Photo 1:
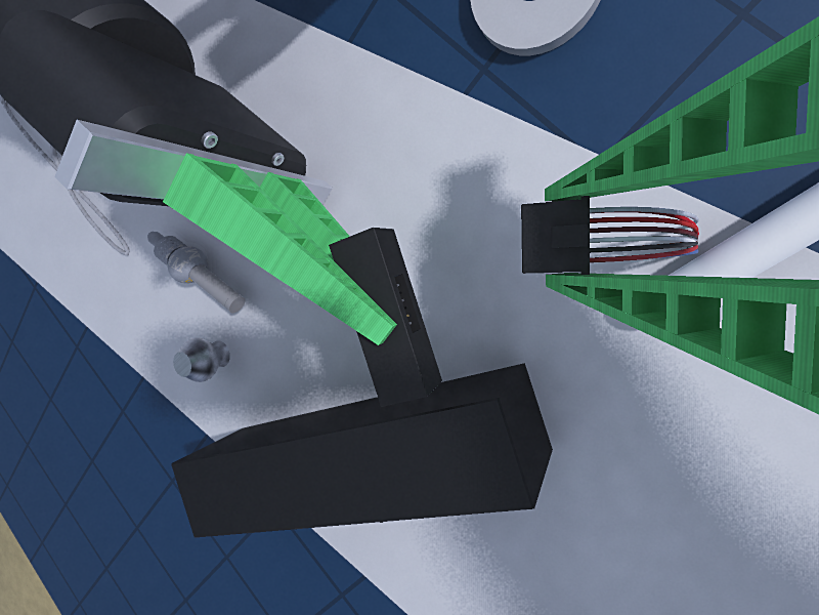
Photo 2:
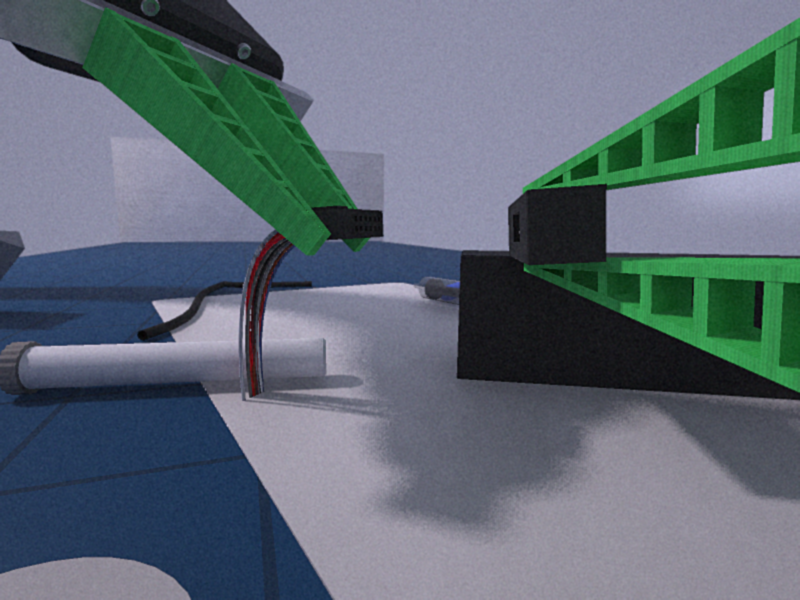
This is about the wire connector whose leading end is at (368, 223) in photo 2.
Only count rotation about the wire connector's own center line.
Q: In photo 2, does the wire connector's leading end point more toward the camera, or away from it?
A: Toward
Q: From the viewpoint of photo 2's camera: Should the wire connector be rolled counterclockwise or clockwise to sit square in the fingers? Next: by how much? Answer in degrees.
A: Clockwise, 1°
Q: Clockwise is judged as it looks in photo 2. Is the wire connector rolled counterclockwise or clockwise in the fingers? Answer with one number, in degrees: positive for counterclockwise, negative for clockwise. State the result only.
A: +1
